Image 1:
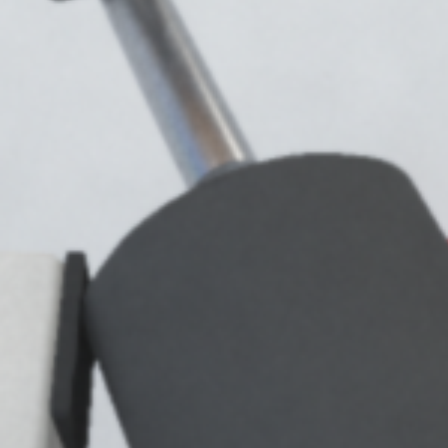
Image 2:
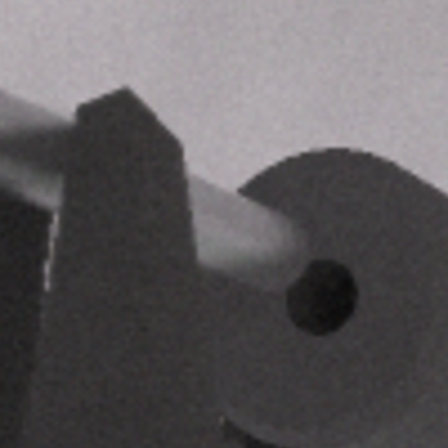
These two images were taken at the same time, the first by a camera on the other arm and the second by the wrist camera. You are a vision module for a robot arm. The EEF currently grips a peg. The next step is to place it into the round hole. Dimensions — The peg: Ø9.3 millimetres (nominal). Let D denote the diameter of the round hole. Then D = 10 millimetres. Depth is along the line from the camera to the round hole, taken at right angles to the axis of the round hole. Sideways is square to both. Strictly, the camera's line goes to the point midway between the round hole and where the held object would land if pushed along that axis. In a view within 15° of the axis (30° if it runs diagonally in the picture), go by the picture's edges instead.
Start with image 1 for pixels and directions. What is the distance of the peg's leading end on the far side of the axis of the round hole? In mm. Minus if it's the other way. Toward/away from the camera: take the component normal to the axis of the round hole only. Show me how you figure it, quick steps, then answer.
Image 1: leading end at [227, 184], round hole at [263, 241]
Image 2: leading end at [275, 253], round hole at [321, 297]
Let g be the gap along the axis, d the offset away from image 1's camera, and s the offset to the right in image 1
s ≈ -0.9 mm
In image 1 it looks 8.1 mm out along the axis: 0.88 g - 0.47 d = 8.1
In image 2 it looks -2.9 mm across the axis (down is positive): -0.93 d - 0.36 s = -2.9
Solving: g = 11.1 mm, d = 3.5 mm
So: +3.5
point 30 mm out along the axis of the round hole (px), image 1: [174, 53]
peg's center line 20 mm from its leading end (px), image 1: [168, 67]
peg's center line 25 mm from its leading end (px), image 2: [162, 207]
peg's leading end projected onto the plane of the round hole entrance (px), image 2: [316, 270]
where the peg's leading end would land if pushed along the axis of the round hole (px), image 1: [262, 257]

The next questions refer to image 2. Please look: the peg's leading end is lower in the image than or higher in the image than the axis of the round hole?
higher
